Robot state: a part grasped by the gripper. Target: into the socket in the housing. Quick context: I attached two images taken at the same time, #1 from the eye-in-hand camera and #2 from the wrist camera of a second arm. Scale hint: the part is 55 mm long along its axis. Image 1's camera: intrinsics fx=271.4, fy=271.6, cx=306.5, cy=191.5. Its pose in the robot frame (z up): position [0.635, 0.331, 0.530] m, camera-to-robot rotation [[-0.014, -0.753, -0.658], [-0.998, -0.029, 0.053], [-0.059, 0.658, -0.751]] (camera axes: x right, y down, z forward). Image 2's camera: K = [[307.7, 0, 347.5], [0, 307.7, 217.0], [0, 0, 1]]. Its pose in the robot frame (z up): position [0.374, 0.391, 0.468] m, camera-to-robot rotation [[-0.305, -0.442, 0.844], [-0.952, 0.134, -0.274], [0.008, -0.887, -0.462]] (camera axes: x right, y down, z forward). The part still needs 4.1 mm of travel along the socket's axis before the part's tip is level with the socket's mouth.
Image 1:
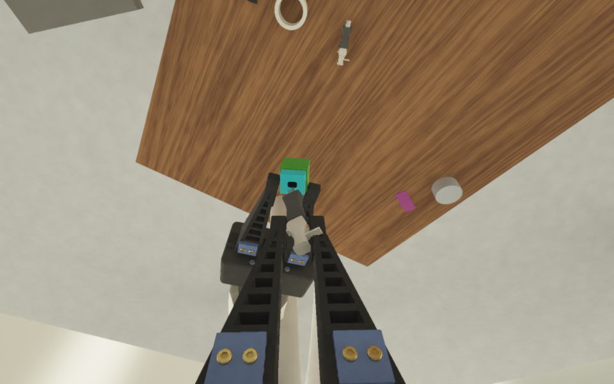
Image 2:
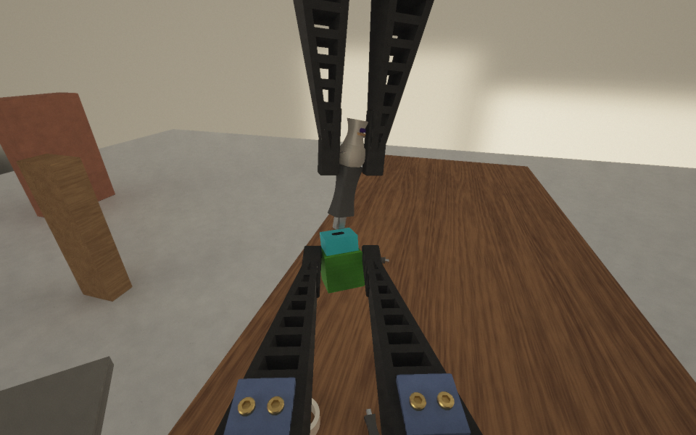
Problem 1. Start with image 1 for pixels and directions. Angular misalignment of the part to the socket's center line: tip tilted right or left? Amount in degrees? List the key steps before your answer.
Tip at (291, 191)
50 mm back along its center line: (301, 241)
If it were straight, that would be at (279, 234)
The difference has a component of 23.0 px right
At about 1.84 px/mm, that's 23.0 / 1.84 = 12.5 mm
Its tail end leans asin(12.5 / 50) = 14° that way, so its tip points left
Final answer: left, 14°

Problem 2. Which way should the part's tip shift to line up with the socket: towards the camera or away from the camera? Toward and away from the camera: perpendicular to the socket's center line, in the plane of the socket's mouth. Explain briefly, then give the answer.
Image 1: tip at (291, 191), socket at (292, 184)
Image 2: tip at (338, 227), socket at (338, 233)
Let g be the gap along the axis, d the offset away from image 1's camera, and s the offset to the right in image 1
s ≈ 0.6 mm
In image 1 it looks 4.7 mm out along the axis: 0.46 g + 0.89 d = 4.7
In image 2 it looks 3.0 mm out along the axis: 0.95 g - 0.3 d - 0.01 s = 3.0
Solving: g = 4.2 mm, d = 3.1 mm
Final answer: towards

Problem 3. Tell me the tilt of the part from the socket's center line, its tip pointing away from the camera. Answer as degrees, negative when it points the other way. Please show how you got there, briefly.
Tip at (291, 191)
50 mm back along its center line: (301, 241)
If it were straight, that would be at (279, 234)
The difference has a component of 3.3 px away from the camera
At about 1.47 px/mm, that's 3.3 / 1.47 = 2.2 mm
Its tail end leans asin(2.2 / 50) = 3° that way, so its tip points towards the camera
Final answer: -3
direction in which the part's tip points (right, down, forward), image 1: [-0.16, -0.55, 0.82]
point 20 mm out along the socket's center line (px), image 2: (334, 197)
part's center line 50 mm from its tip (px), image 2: (355, 130)
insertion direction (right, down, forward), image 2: [0.08, 0.96, 0.26]
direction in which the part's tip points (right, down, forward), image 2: [-0.18, 0.94, 0.29]
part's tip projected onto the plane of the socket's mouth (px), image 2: (339, 235)
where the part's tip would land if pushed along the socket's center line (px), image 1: (292, 188)

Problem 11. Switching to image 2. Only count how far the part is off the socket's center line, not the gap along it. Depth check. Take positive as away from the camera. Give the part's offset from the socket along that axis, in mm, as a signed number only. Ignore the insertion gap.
-3.2

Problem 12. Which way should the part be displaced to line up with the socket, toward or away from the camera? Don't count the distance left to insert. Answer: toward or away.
away
